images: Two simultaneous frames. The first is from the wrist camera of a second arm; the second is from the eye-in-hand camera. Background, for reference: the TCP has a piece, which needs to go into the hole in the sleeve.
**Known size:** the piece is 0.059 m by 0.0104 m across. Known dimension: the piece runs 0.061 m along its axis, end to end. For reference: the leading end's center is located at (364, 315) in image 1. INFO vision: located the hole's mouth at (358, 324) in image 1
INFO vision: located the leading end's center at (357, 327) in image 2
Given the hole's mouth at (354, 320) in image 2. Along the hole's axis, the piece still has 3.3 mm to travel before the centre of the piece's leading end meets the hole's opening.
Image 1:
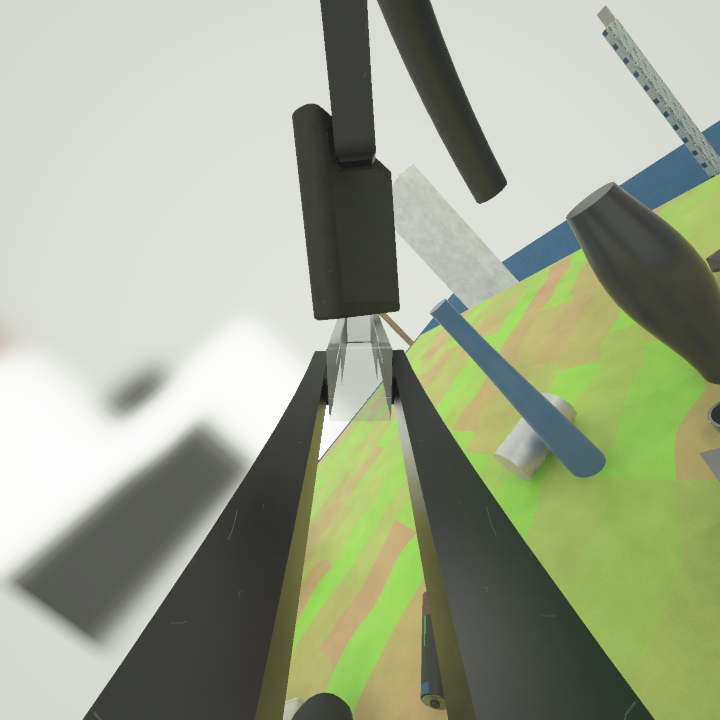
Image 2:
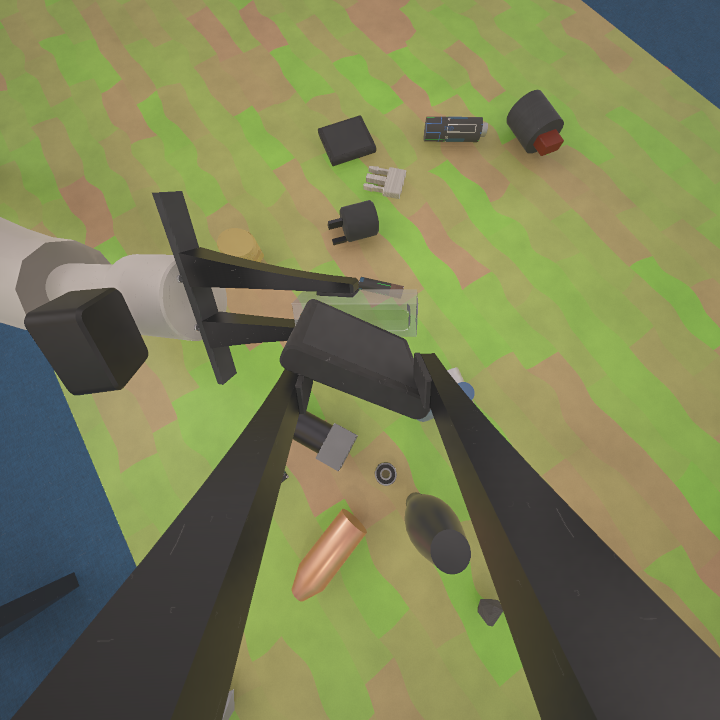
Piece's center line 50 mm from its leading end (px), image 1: (353, 179)
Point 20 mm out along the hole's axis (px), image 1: (357, 271)
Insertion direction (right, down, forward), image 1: [0.02, 0.95, 0.30]
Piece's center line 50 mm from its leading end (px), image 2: (358, 372)
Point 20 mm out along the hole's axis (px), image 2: (347, 336)
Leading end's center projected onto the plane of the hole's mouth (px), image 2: (358, 324)
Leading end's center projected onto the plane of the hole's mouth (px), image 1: (364, 323)
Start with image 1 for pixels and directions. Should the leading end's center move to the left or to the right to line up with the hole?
Left
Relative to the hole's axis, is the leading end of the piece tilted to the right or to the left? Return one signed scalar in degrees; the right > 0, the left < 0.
4
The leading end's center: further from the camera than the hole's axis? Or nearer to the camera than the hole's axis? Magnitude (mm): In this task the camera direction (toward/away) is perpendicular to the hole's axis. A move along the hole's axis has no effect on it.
Further, 2 mm
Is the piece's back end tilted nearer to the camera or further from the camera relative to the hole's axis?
Further
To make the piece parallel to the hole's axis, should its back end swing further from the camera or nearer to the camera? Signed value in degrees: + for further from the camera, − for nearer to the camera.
-8
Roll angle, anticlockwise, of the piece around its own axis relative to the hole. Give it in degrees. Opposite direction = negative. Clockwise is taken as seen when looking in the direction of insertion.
-28
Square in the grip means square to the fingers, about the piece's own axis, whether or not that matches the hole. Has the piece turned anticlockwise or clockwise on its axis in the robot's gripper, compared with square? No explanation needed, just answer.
Clockwise
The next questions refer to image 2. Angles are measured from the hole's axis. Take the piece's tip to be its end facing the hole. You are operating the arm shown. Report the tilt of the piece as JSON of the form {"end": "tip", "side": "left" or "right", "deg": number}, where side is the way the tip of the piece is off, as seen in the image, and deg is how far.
{"end": "tip", "side": "left", "deg": 6}
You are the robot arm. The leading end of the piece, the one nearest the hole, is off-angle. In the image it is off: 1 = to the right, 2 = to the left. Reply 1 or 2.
2
